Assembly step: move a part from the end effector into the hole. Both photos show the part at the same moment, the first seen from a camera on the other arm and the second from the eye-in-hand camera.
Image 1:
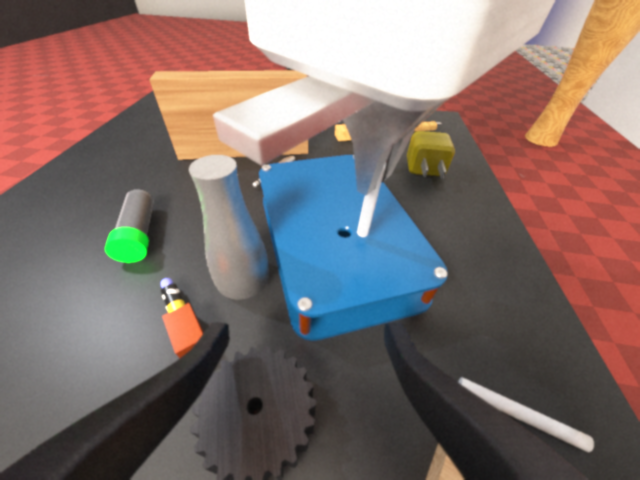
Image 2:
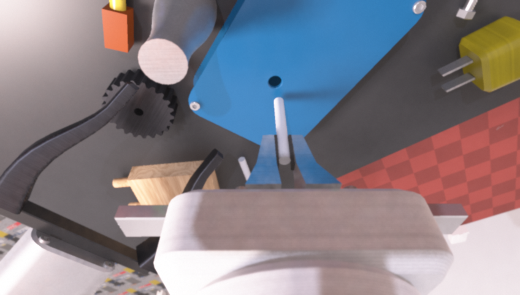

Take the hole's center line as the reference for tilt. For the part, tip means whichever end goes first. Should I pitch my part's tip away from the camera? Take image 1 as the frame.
No.

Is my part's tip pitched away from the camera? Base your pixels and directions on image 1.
Yes.

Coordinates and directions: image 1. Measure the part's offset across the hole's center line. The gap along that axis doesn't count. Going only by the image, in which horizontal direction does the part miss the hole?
Rightward

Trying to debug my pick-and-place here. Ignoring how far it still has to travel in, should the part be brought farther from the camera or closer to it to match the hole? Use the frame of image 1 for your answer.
Farther

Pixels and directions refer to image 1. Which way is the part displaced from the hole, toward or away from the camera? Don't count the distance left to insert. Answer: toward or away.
toward
